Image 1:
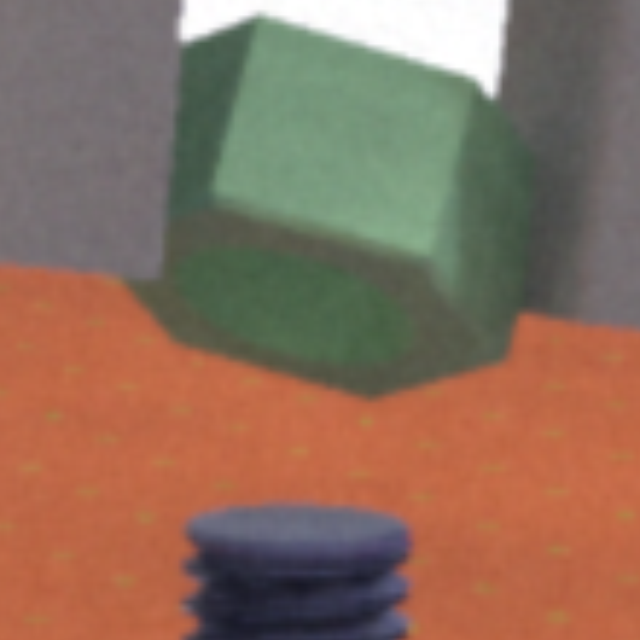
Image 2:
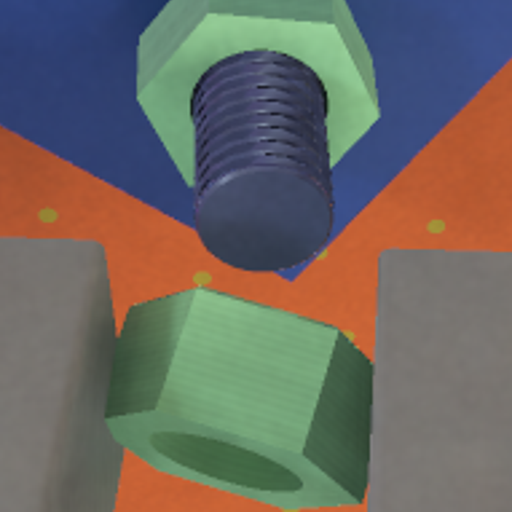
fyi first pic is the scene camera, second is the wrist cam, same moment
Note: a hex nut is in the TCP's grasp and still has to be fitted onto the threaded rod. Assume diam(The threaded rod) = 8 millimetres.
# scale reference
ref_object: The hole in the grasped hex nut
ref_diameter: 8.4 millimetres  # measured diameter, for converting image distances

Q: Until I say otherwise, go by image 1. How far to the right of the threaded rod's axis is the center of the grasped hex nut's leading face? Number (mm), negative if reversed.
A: 0
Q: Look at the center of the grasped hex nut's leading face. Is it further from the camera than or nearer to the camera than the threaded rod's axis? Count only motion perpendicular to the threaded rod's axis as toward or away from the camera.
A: Further
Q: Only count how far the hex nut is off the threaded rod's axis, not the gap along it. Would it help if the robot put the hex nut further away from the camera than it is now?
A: No
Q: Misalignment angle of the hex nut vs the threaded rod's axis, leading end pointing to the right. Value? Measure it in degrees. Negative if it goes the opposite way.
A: -14
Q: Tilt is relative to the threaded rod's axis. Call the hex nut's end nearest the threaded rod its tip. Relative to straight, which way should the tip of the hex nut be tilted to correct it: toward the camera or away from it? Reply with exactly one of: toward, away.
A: away
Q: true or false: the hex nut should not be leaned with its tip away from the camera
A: false
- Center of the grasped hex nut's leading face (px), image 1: [294, 306]
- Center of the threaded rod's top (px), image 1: [297, 522]
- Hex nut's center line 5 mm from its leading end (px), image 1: [330, 170]
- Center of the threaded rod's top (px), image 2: [264, 222]
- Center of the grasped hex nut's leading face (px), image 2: [263, 341]
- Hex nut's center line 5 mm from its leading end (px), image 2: [235, 430]
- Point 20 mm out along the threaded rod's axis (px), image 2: [277, 497]
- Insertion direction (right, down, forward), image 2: [-0.08, -0.59, 0.80]
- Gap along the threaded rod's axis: 7 mm
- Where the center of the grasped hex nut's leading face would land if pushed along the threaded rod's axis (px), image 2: [260, 258]
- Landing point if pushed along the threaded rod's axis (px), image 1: [291, 509]
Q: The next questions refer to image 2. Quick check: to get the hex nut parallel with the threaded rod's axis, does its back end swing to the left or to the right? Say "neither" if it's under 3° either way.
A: Right
